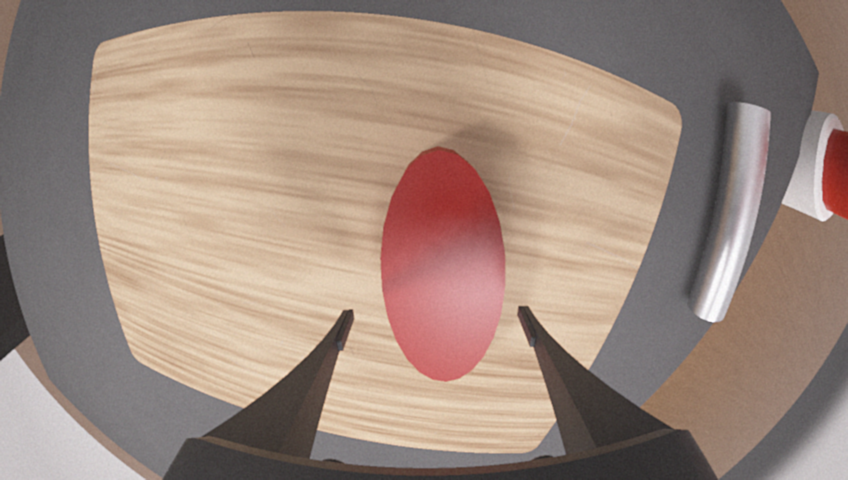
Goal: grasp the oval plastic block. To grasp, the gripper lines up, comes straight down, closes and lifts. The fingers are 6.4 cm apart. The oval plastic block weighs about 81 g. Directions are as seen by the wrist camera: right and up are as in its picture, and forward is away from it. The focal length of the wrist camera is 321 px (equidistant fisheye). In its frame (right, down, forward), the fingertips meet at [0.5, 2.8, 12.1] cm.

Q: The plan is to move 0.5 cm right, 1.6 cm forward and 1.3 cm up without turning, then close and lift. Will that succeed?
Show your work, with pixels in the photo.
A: Open fingertips: [372, 277] and [518, 273]
Their height above the table: 1.2 cm
Way in: clear.
The fingers overlap it by 0.8 cm from their tips.
Width at the pads: 5.0 cm
Once gripped, the pads press on it head-on.
Weight: about 81 g
Center of mass: [443, 276], 0.2 cm horizontally from the middle of where it's gripped
The pads can hold that.
Answer: Yes

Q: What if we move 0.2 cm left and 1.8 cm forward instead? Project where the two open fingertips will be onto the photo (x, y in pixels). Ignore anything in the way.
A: [357, 304] and [500, 301]

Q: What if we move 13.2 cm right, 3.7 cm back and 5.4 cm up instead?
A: [706, 172] and [778, 184]
